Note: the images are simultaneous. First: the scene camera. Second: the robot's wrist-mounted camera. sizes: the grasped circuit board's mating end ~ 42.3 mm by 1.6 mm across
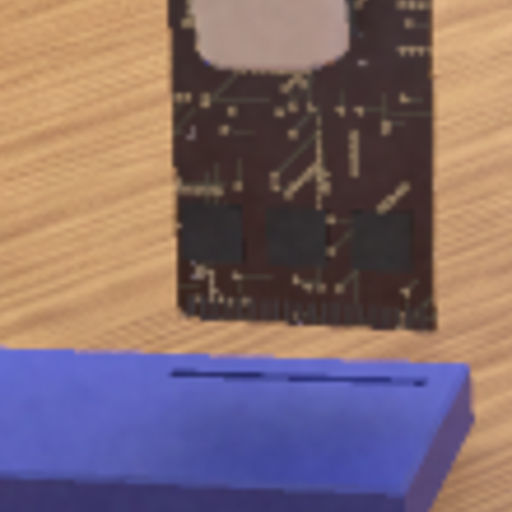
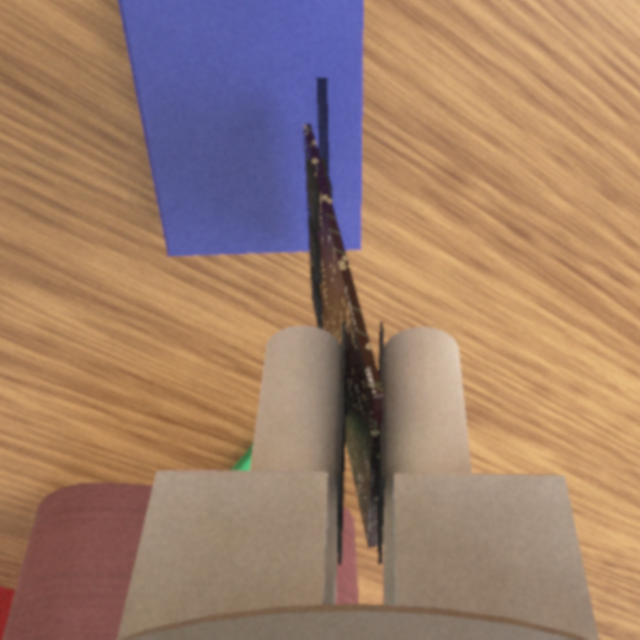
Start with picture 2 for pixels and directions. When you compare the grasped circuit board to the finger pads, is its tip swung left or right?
left

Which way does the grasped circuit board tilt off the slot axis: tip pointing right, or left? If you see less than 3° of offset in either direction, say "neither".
left

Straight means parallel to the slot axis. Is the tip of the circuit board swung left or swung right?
It's swung left.

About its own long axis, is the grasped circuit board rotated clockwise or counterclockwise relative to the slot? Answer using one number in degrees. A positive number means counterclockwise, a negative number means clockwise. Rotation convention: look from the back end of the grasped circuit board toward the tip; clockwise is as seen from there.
0

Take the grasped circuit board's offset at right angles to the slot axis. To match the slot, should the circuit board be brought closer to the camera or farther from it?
Closer

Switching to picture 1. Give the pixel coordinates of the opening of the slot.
[297, 377]

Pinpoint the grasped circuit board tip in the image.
[306, 324]

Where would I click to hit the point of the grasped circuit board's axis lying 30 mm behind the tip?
[302, 141]

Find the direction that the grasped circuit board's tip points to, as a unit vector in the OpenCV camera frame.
[0.02, 0.95, 0.33]

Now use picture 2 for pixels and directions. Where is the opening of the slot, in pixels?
[324, 163]

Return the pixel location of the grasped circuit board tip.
[310, 206]

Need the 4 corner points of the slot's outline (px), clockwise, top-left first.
[316, 77], [327, 77], [330, 236], [321, 237]

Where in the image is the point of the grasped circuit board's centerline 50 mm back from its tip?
[354, 390]

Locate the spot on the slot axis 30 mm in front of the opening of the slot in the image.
[327, 252]

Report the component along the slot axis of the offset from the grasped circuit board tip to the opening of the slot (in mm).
11.0 mm

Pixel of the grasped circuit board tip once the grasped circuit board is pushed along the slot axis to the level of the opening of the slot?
[309, 175]

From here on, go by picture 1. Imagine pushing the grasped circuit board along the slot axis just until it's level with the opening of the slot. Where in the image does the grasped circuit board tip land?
[311, 387]

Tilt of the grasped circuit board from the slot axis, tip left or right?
left

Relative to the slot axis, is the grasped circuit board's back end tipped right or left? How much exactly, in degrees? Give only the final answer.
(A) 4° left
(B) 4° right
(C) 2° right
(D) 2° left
B

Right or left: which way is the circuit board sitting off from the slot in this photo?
right

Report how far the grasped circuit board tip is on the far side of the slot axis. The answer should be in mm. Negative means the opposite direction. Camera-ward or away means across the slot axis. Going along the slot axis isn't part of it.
-4.1

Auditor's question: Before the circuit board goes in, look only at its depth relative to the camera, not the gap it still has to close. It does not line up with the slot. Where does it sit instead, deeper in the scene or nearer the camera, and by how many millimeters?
Nearer the camera, 4.1 mm
